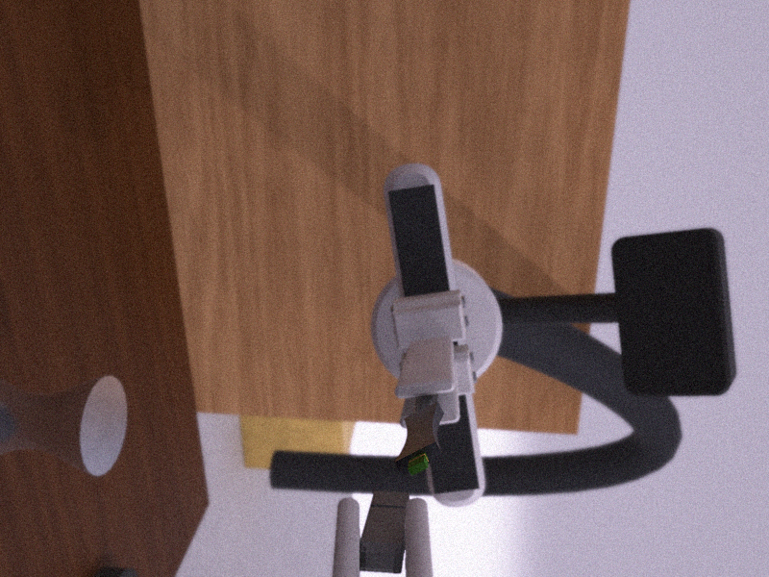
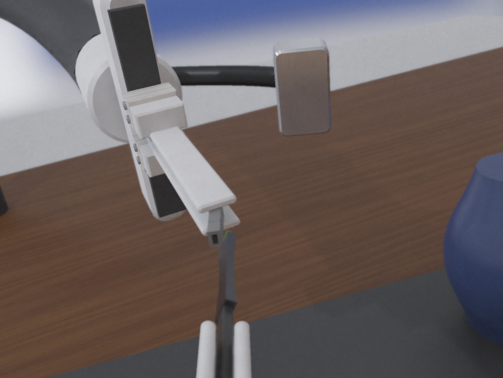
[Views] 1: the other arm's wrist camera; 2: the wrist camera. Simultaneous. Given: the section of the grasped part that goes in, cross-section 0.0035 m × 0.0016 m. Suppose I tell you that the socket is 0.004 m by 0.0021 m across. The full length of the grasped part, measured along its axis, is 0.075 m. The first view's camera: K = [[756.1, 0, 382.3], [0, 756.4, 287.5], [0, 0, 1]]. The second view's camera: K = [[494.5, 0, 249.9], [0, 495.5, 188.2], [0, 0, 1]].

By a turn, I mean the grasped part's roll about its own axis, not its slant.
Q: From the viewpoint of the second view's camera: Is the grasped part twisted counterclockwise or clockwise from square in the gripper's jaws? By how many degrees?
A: Clockwise, 19.2 degrees
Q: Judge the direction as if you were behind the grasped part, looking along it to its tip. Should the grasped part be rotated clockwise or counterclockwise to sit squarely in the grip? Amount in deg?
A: Counterclockwise, 19.2 degrees
